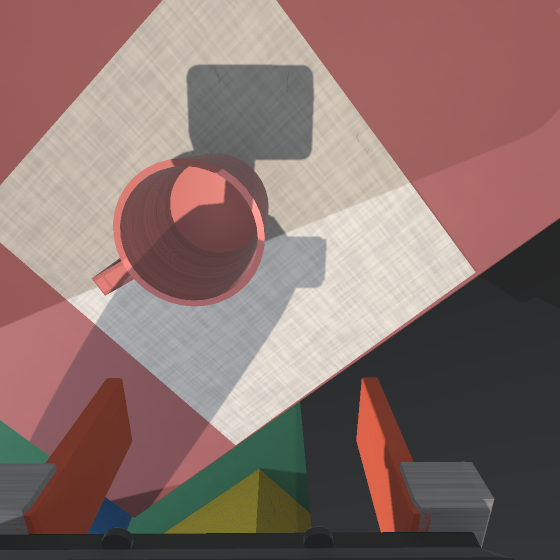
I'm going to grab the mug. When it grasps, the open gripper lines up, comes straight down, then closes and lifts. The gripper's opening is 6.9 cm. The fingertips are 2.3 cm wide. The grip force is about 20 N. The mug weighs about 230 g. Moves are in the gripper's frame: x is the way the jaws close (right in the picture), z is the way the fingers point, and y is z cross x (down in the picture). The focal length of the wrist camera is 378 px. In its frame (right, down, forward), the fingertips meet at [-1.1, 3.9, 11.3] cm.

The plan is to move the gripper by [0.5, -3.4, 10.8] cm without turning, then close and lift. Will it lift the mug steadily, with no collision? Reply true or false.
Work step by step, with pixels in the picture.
Open fingertips: [203, 225] and [331, 225]
Their height above the table: 8.2 cm
Way in: clear.
The fingers overlap it by 1.5 cm from their tips.
Width at the pads: 0.6 cm
Once gripped, the pads press on it about 5° from head-on.
Weight: about 230 g
Center of mass: [199, 221], 4.1 cm horizontally from the middle of where it's gripped
The pads can hold that.
Answer: true

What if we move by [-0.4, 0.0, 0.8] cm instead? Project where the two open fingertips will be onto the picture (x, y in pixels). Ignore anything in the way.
[126, 392] and [342, 392]
